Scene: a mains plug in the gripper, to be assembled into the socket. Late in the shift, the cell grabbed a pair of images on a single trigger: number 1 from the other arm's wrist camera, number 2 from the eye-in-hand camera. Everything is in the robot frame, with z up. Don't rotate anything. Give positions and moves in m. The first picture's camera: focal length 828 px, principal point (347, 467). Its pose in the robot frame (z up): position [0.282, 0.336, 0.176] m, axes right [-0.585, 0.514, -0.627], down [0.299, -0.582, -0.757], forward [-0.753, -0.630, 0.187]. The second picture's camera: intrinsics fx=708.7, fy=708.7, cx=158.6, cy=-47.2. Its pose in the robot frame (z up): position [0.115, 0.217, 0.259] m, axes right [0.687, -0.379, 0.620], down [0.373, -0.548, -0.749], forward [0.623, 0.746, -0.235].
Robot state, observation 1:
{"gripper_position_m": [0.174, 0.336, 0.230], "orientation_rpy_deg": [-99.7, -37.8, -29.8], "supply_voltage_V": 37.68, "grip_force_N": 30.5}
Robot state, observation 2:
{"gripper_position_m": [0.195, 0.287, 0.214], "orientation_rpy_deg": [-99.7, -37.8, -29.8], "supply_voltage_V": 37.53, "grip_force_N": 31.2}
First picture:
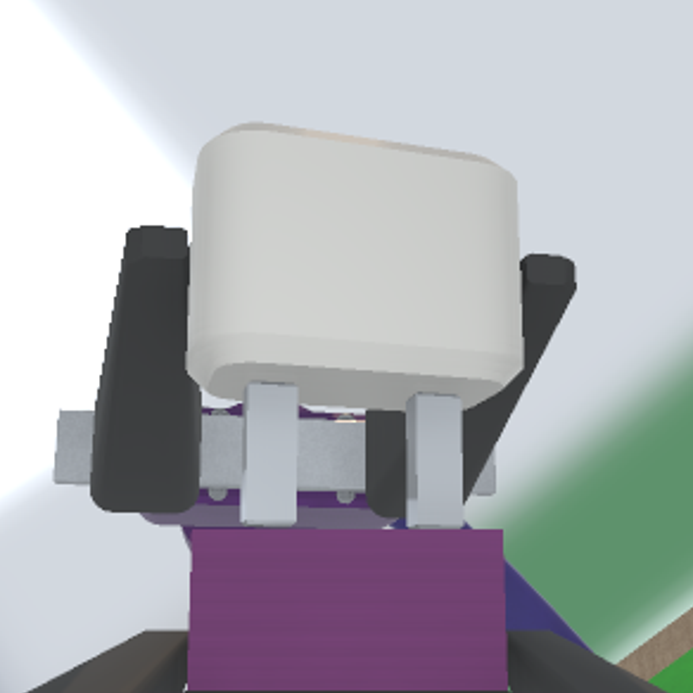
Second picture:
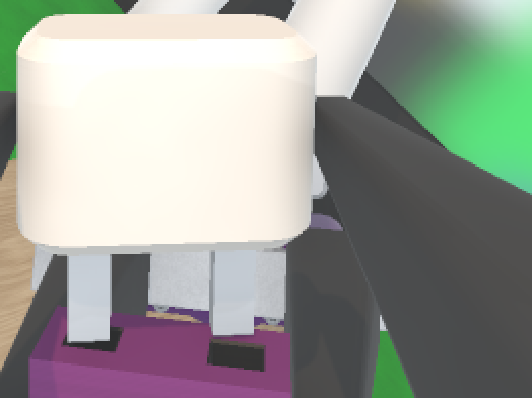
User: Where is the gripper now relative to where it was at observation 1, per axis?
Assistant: [0.021, -0.049, -0.016]
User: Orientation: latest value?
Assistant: [-99.7, -37.8, -29.8]
